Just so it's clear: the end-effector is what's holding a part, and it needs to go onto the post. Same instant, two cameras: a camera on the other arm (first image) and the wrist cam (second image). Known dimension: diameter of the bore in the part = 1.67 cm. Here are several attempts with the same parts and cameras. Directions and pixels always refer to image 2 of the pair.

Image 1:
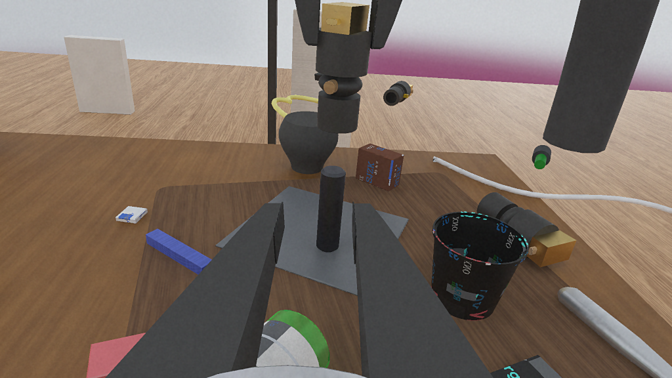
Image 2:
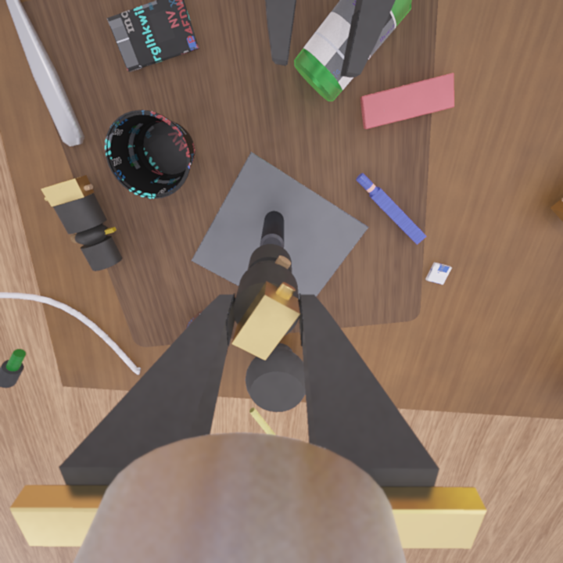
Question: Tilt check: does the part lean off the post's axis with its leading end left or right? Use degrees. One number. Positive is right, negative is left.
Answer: 0.0

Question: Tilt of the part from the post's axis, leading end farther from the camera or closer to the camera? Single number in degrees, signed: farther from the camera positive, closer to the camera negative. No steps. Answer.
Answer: 0.0

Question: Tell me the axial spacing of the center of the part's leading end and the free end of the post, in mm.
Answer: 29

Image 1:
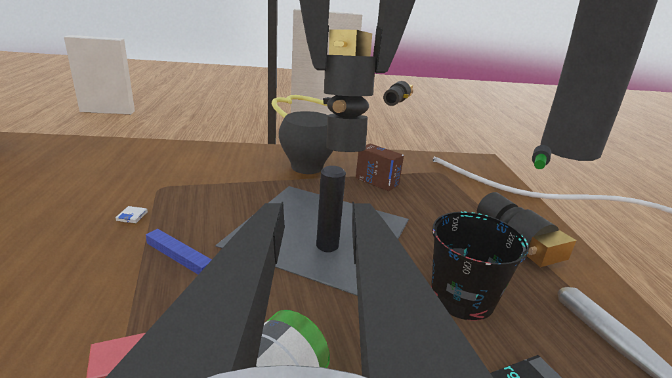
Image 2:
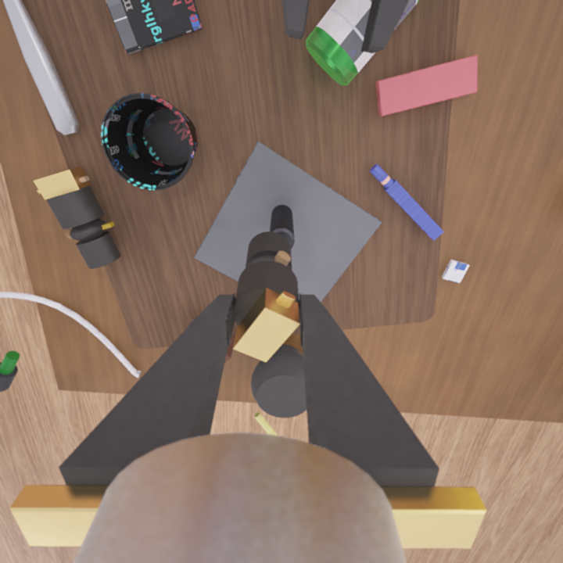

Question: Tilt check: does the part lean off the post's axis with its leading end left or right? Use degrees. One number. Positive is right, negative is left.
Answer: -1.1

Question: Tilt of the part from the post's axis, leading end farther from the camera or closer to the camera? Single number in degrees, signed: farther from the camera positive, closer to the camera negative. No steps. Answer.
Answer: -10.4

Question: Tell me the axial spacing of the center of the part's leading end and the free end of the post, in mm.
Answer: 15

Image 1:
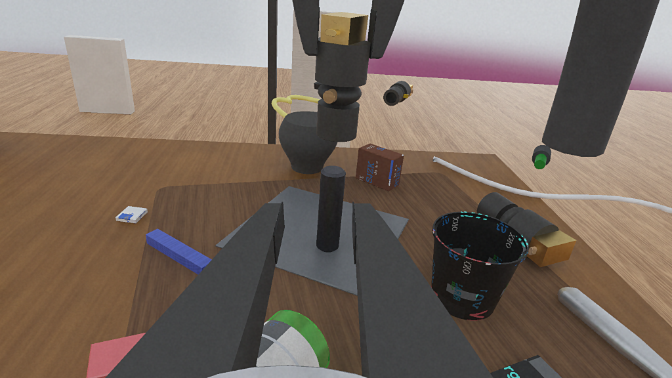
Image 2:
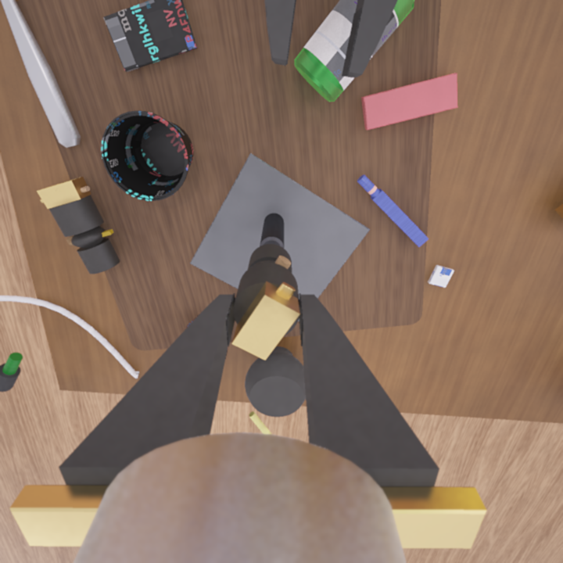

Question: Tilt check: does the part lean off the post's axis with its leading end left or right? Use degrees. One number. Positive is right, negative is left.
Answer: 0.0

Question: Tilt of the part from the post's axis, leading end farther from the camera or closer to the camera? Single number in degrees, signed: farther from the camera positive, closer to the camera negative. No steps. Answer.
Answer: 0.0

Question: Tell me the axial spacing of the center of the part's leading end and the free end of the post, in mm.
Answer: 24

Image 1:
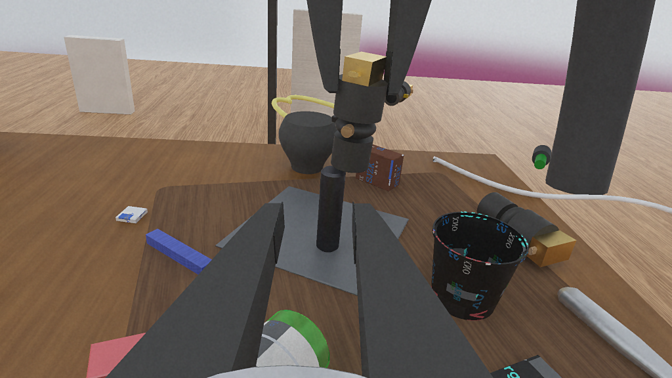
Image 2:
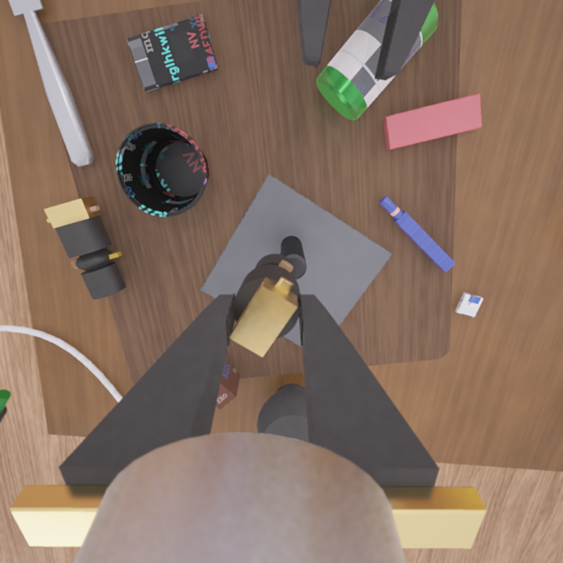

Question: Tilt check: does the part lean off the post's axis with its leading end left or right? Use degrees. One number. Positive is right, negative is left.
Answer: 3.1

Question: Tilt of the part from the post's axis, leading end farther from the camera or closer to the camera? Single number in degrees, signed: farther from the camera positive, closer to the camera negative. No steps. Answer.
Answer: 0.0

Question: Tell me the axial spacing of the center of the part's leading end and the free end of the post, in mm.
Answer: 2

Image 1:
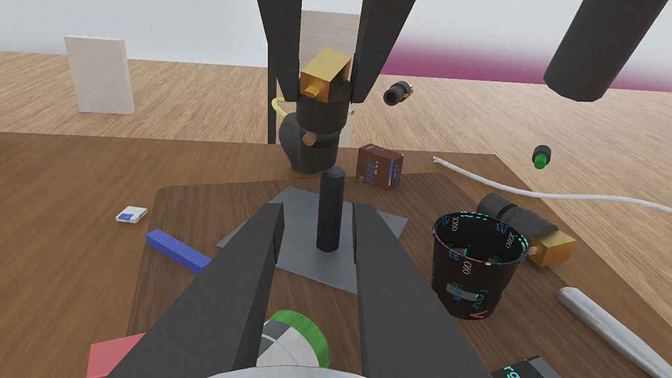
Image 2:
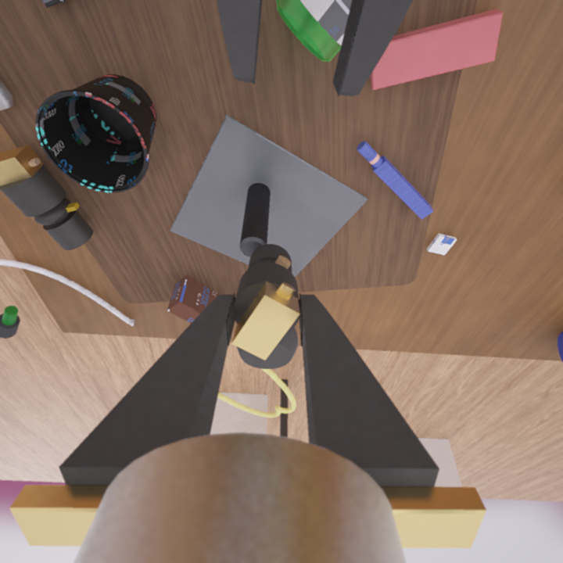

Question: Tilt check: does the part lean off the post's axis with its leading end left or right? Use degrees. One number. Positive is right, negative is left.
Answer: 1.4

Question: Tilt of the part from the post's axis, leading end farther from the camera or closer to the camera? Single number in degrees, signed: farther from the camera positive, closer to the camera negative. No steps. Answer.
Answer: 20.9

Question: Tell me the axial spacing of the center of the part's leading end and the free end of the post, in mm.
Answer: 5
